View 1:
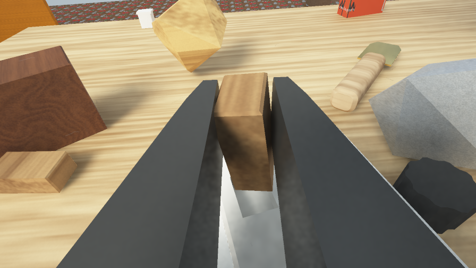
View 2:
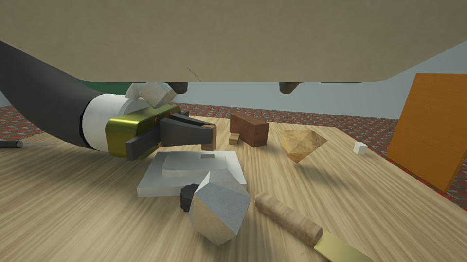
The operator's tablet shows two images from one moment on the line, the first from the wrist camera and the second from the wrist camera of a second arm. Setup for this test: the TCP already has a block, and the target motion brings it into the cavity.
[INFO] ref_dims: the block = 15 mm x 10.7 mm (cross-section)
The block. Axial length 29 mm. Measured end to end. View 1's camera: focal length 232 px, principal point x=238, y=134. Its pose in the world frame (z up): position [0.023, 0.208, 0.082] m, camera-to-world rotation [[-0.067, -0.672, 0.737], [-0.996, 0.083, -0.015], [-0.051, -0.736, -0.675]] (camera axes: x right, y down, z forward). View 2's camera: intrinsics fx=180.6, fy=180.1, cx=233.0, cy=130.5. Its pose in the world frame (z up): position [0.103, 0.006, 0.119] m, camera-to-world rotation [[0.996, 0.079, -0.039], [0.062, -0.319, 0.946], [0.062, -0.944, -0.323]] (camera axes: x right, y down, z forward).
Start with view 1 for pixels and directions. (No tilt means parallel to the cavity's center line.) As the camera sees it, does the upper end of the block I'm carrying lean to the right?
No
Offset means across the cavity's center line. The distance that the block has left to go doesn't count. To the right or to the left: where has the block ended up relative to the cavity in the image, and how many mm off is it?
To the right, 1.2 mm
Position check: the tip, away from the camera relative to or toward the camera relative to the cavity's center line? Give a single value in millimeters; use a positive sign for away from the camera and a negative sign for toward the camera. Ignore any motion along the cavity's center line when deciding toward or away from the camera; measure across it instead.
+1.4
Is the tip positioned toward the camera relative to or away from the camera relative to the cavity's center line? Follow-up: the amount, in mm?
away, 1.4 mm
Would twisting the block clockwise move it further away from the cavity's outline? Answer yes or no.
Yes
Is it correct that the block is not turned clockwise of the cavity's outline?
No
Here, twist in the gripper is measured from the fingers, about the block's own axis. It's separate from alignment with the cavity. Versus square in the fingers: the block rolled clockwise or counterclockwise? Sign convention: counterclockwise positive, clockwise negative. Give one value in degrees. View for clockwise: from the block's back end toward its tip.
-8
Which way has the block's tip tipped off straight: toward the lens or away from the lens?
Away from the lens, by 3°.
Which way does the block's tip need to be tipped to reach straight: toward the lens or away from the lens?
Toward the lens, by 3°.
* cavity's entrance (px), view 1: x=252, y=191
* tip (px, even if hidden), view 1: x=256, y=170
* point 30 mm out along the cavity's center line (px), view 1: x=251, y=120
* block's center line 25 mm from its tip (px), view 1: x=243, y=106
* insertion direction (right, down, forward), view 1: [0.05, 0.74, 0.68]
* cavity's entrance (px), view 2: x=208, y=156
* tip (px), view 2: x=208, y=149
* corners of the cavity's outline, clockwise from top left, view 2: x=201, y=154, x=214, y=153, x=214, y=158, x=201, y=158
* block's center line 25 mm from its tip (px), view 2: x=209, y=129
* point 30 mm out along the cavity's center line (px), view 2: x=208, y=133
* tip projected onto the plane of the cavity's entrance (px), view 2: x=208, y=156
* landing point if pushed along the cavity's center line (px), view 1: x=256, y=187
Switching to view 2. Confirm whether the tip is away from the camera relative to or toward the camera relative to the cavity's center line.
toward
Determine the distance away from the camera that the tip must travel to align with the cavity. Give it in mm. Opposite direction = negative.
+1.5
